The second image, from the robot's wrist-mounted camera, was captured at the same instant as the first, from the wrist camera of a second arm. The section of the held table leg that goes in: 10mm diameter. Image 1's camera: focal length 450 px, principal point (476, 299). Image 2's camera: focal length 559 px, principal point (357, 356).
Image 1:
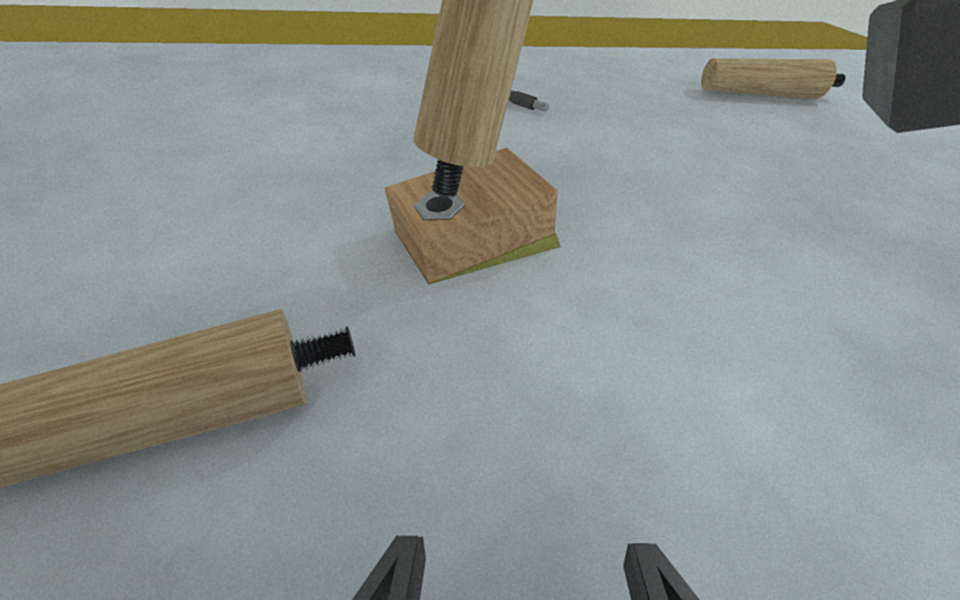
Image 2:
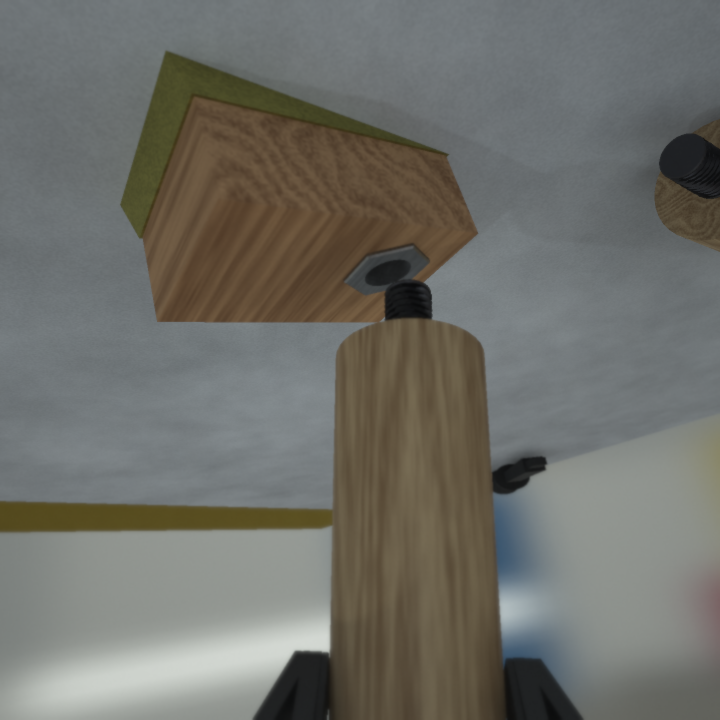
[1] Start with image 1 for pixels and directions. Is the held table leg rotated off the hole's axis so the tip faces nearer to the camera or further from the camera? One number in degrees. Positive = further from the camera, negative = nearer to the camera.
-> -7
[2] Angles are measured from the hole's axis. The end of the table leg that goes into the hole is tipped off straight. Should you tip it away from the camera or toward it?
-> away
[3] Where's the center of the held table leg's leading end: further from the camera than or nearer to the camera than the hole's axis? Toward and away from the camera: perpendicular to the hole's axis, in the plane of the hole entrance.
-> nearer
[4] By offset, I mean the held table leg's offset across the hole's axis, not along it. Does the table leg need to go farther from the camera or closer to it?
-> Farther from the camera, by 4.3 mm.
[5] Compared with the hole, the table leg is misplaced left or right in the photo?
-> Right
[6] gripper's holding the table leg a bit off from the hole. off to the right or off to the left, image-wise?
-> to the right
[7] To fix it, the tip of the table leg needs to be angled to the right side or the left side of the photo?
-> It needs to be angled to the right side.
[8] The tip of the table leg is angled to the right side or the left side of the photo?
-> It is angled to the left side.
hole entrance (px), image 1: (439, 204)
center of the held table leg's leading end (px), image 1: (444, 191)
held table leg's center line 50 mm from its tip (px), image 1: (478, 42)
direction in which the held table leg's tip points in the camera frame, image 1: [-0.25, 0.76, 0.60]
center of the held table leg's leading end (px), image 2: (408, 292)
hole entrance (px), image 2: (388, 273)
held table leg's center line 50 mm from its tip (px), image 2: (412, 535)
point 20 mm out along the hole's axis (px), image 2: (415, 354)
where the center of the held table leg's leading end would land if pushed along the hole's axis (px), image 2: (396, 260)
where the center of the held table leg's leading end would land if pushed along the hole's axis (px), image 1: (446, 209)
